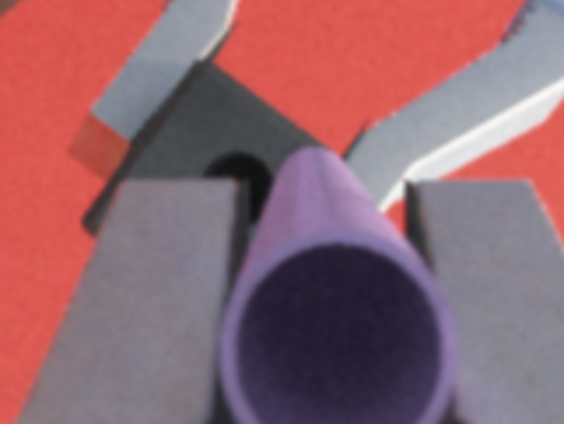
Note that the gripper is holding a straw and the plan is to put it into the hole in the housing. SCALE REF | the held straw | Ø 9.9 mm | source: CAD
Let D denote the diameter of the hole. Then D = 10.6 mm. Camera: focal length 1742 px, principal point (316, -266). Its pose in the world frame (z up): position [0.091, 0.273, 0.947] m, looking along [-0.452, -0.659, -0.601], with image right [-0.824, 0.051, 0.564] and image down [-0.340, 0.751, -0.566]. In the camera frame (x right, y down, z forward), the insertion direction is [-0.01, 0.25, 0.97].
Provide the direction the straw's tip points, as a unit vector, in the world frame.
[-0.51, -0.49, -0.71]
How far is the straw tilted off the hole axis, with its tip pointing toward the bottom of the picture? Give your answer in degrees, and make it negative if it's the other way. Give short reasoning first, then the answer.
Tip at (313, 185)
50 mm back along its center line: (317, 206)
If it were straight, that would be at (318, 186)
The difference has a component of 19.3 px toward the bottom of the picture
At about 9.88 px/mm, that's 19.3 / 9.88 = 2.0 mm
Its rear end leans asin(2.0 / 50) = 2° that way, so its tip points toward the top of the picture
=> -2
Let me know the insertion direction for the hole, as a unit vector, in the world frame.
[-0.51, -0.45, -0.73]
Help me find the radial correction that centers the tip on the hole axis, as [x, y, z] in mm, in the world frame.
[8.6, 0.1, -6.1]
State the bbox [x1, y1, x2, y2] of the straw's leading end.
[276, 147, 351, 224]
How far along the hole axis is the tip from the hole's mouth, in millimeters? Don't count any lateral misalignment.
Can't tell exactly from nearly end-on: roughly 4 to 30 mm. A side view would settle it.
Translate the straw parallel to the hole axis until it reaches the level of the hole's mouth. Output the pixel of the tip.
(313, 185)
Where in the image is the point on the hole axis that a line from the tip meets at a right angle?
(234, 190)
